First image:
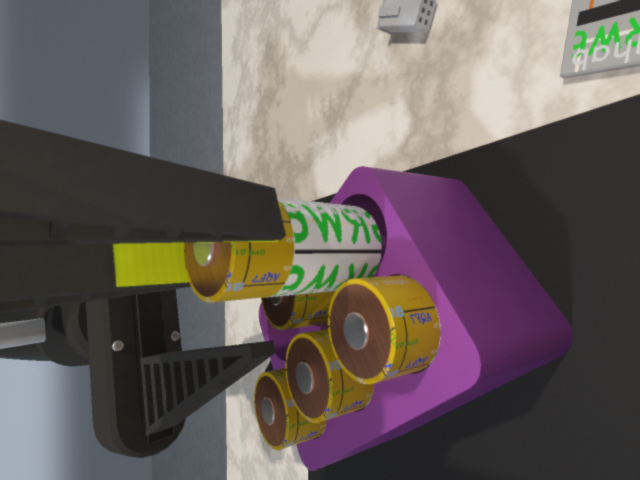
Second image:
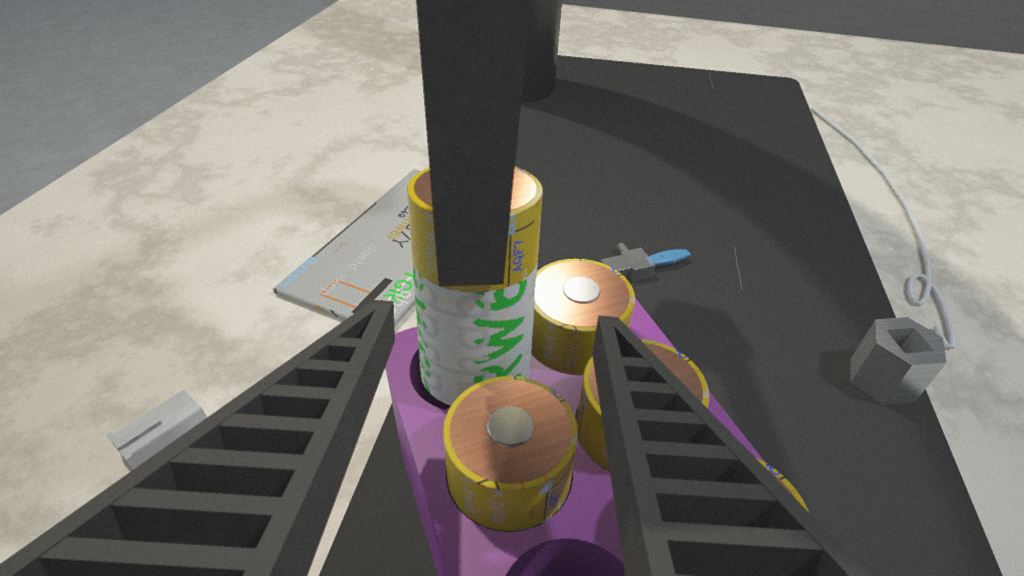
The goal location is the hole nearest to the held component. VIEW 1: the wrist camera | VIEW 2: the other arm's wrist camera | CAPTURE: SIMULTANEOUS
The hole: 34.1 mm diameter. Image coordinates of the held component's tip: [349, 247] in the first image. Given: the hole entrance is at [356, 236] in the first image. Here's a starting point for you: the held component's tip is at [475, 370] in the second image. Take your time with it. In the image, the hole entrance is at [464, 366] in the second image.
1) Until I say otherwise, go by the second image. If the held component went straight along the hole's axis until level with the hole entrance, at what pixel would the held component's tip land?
[475, 374]

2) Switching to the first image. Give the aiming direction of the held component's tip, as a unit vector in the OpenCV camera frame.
[0.74, 0.02, 0.67]

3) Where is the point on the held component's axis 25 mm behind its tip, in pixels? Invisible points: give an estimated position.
[301, 247]

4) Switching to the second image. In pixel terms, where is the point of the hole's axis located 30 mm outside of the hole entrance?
[460, 296]

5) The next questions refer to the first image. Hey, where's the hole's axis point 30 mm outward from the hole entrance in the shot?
[291, 236]

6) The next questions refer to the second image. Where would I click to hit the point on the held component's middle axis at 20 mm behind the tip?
[475, 318]

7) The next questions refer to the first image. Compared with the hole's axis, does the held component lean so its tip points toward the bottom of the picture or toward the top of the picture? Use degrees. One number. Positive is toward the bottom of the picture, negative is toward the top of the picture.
1

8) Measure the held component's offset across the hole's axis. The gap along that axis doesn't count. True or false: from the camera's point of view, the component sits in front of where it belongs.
False

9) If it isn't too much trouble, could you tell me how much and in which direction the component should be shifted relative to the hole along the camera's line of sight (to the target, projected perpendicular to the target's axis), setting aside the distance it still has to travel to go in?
2 mm toward the camera

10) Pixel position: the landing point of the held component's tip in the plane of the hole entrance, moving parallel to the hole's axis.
[353, 247]

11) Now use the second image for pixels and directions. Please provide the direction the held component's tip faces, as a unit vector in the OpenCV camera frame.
[-0.05, 0.81, 0.59]

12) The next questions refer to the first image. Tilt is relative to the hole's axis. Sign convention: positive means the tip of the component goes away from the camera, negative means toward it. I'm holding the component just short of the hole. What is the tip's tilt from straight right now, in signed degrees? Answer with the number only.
7

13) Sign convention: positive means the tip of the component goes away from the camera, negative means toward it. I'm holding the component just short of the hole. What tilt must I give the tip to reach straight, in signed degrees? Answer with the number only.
-7

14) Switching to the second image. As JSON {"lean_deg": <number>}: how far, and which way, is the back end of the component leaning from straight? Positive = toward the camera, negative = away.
{"lean_deg": -7}

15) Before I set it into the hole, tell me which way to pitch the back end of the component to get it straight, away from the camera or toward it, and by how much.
Toward the camera by 7°
